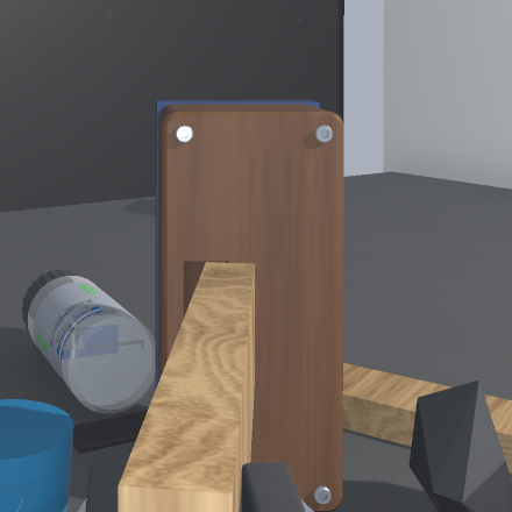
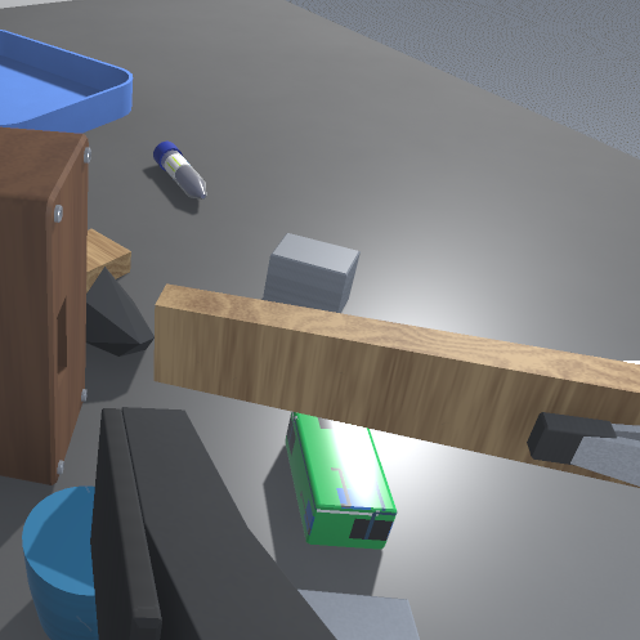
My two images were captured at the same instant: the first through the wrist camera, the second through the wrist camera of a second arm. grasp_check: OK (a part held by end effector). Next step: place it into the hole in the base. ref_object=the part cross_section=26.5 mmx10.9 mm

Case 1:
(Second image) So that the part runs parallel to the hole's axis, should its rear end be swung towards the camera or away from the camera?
Away

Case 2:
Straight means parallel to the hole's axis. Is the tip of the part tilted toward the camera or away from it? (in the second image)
away

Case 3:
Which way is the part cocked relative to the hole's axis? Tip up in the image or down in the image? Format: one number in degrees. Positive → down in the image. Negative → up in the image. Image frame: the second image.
-3

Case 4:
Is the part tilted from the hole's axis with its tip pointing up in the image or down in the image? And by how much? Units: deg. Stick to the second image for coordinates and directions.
3 degrees up

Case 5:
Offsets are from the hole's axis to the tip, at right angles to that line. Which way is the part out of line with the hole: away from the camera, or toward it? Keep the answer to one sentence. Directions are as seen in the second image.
It is out of line toward the camera.

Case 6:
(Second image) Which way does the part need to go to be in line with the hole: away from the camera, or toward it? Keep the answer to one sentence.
It needs to go away from the camera.

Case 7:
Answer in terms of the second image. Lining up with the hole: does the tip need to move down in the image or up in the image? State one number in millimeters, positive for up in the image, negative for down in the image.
-6.9

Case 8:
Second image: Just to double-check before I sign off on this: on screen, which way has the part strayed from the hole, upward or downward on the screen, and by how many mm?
Upward, 6.9 mm
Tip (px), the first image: (230, 322)
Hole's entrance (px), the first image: (205, 314)
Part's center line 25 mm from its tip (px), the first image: (224, 354)
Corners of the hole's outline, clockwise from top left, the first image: (183, 261), (228, 261), (228, 367), (183, 367)
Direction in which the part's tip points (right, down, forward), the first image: [0.16, 0.03, 0.99]
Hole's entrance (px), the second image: (62, 343)
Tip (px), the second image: (160, 333)
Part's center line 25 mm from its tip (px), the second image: (250, 350)
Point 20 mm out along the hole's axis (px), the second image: (130, 353)
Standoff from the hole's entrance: 27.6 mm
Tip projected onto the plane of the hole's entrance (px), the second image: (64, 319)
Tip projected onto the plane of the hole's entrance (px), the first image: (218, 289)

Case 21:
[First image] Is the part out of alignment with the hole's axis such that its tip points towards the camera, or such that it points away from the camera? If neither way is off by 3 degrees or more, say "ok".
Away
